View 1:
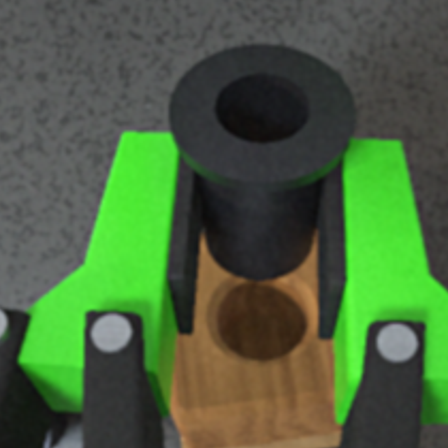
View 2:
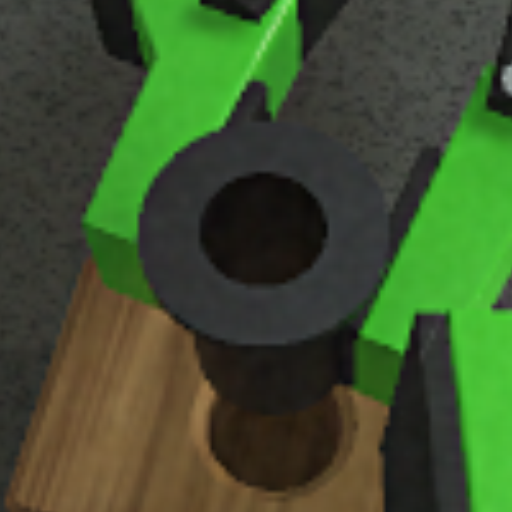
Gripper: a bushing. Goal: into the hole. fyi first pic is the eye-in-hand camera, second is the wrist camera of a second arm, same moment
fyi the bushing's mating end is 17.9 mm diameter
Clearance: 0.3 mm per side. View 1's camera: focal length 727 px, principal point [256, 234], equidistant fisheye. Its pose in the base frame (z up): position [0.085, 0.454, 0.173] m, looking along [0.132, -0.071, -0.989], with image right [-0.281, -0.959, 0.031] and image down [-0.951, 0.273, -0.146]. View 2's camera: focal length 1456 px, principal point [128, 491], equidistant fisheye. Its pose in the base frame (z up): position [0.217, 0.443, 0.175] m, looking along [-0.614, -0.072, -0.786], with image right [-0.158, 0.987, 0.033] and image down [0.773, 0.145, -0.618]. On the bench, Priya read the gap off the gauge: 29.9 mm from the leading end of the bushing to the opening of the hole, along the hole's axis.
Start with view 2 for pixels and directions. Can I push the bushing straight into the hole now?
Yes. It's lined up and straight, so guide it straight in.
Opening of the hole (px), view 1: [262, 314]
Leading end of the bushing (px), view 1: [259, 232]
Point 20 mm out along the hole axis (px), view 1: [259, 262]
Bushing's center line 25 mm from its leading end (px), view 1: [261, 130]
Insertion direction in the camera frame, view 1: [0.03, 0.54, 0.84]
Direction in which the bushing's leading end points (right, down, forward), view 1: [-0.01, 0.54, 0.84]
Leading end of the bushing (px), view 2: [273, 341]
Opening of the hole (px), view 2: [274, 421]
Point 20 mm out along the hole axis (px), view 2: [274, 372]
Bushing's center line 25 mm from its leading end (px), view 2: [264, 249]
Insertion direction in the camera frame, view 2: [0.09, 0.25, 0.96]
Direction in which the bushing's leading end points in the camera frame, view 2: [0.13, 0.27, 0.96]
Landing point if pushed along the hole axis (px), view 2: [273, 420]
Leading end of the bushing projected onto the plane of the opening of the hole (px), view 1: [263, 315]
